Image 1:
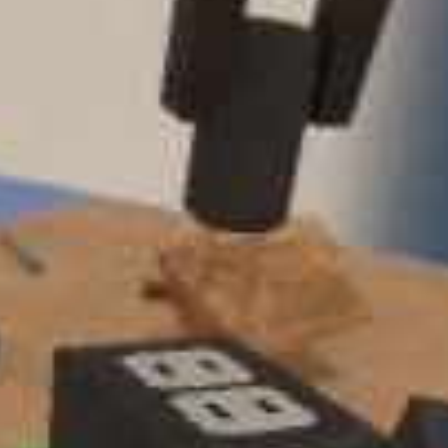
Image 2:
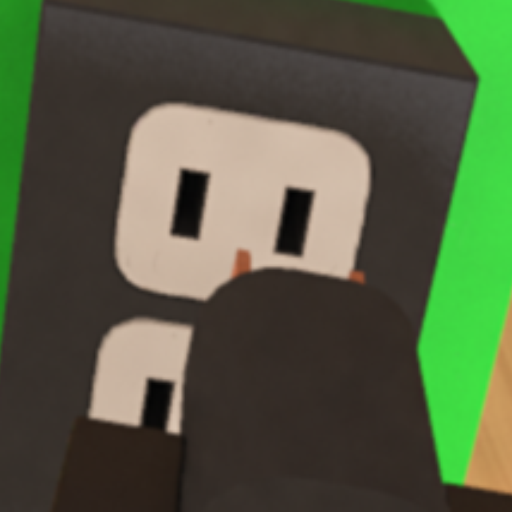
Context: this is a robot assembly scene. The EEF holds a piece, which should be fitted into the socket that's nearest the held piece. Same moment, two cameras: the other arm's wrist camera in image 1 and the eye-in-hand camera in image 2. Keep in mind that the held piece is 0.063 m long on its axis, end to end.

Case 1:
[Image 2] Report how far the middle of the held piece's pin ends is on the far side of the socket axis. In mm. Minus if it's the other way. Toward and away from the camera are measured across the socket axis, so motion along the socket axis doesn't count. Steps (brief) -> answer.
Image 2: leading end at [294, 285], socket at [242, 213]
Image 1: leading end at [219, 295], socket at [187, 367]
Let g be the gap along the axis, d the offset away from image 2's camera, and s the offset to the right in image 2
s ≈ 5.2 mm
In image 2 it looks 8.1 mm out along the axis: 0.28 g + 0.96 d - 0.04 s = 8.1
In image 1 it looks 18.1 mm out along the axis: 0.94 g - 0.24 d + 0.24 s = 18.1
Solving: g = 18.7 mm, d = 3.2 mm
Answer: 3.2
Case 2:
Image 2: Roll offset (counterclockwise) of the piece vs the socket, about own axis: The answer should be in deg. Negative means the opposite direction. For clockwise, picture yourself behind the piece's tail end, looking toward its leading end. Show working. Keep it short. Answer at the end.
Across its leading end, its midline runs from [231, 273] to [356, 297]
Matched to the socket, that would run from [231, 274] to [356, 295]
So it's rolled about 2° clockwise
Answer: -2
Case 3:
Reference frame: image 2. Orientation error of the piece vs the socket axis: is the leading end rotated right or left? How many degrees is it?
Right, 2 deg
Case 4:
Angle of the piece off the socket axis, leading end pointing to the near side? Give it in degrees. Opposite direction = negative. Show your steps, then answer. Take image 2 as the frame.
If it were straight, the piece would be seen about 19° from end-on
It's seen about 24° from end-on
Its tail end leans 24 - 19 = 5° to the far side, so its leading end points to the near side
Answer: 5
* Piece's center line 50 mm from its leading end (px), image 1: [256, 85]
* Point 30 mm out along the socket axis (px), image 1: [200, 248]
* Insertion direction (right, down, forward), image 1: [-0.09, 0.93, 0.36]
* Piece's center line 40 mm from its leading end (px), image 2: [304, 466]
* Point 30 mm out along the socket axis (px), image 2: [246, 296]
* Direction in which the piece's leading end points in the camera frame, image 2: [-0.03, -0.53, 0.85]
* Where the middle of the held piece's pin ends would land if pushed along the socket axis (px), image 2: [287, 234]
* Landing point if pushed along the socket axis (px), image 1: [211, 368]
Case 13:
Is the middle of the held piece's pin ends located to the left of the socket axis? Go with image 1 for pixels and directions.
No
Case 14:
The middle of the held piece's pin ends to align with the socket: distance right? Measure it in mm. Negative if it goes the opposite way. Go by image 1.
-5.8
